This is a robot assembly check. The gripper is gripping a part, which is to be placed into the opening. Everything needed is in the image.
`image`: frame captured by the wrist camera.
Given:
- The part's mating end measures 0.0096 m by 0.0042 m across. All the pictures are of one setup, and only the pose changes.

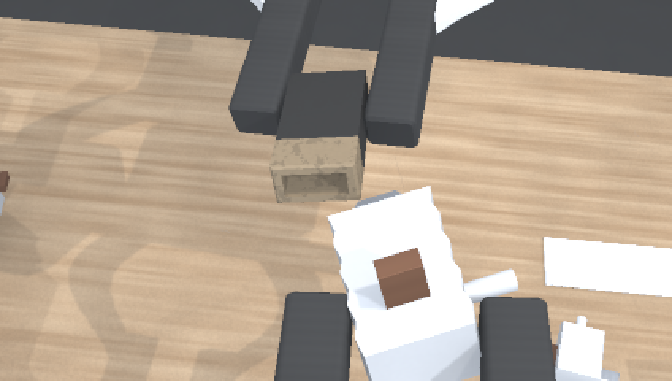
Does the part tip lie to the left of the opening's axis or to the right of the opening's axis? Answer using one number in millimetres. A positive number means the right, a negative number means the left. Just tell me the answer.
9.7
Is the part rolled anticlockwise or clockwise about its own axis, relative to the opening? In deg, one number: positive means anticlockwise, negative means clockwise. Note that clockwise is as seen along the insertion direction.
5
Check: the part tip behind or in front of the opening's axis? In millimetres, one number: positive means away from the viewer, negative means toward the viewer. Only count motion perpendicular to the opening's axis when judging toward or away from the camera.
0.9
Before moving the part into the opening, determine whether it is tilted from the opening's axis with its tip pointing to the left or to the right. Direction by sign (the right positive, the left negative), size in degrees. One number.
-15
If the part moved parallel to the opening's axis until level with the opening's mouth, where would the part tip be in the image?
(378, 196)

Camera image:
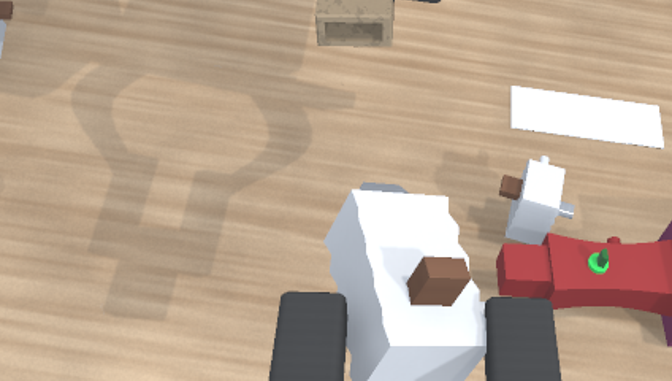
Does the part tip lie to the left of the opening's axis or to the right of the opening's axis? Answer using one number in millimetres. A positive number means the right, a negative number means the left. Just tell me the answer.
5.6
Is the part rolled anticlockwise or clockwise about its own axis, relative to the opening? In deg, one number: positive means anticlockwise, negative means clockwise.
-23
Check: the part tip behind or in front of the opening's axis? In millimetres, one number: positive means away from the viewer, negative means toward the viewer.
3.7
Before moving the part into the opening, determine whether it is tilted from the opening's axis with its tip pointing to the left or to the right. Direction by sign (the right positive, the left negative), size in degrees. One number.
-14
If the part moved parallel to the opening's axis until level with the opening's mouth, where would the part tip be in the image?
(385, 49)

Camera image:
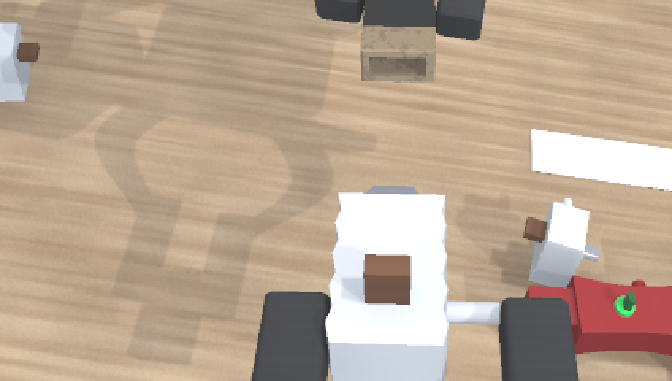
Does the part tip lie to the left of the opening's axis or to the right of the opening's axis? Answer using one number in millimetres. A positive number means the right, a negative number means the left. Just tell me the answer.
0.0
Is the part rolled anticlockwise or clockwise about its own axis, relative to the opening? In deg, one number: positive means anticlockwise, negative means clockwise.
0
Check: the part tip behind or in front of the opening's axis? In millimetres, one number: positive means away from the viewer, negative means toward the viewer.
0.0
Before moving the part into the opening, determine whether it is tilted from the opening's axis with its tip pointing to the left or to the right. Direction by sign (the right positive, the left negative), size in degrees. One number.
0
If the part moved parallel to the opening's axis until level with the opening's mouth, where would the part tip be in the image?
(398, 67)
